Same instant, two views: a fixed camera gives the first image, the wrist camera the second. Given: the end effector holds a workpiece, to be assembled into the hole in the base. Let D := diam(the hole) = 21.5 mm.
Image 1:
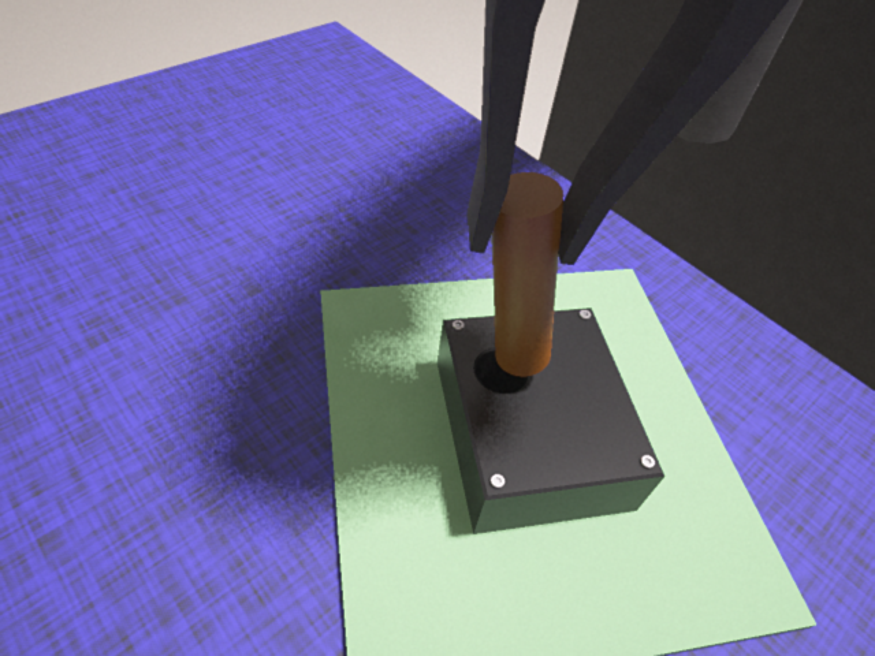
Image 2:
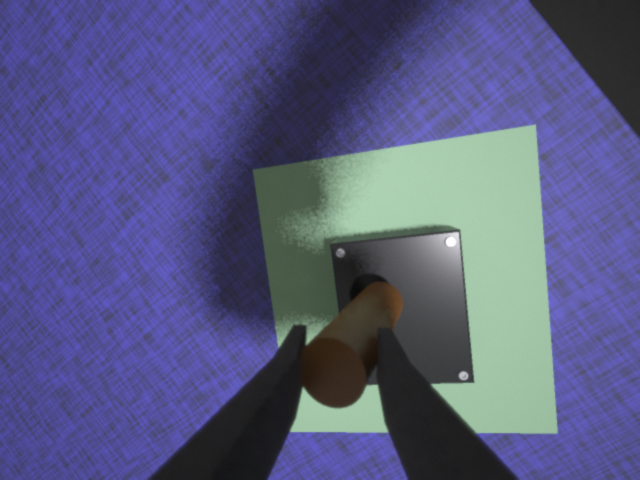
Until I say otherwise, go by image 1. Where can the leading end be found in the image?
(522, 353)

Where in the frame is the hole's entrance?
(502, 370)

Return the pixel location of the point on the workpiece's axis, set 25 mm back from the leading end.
(523, 311)

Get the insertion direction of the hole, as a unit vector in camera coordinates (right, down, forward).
[-0.08, 0.64, 0.77]

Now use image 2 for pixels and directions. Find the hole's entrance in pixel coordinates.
(370, 294)

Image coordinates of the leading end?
(381, 302)

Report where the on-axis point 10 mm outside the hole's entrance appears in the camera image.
(369, 299)

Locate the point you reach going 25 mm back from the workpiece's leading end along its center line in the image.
(370, 317)

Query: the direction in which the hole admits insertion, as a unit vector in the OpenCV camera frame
[0.18, -0.11, 0.98]

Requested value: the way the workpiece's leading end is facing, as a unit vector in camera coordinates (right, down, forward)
[0.35, -0.09, 0.93]

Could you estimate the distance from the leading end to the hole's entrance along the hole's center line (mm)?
12

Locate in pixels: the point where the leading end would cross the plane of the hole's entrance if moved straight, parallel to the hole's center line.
(381, 295)

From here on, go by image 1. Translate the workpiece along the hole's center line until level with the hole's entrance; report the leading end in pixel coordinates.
(517, 371)

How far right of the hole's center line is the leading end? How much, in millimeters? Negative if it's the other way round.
6

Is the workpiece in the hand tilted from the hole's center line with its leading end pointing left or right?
right
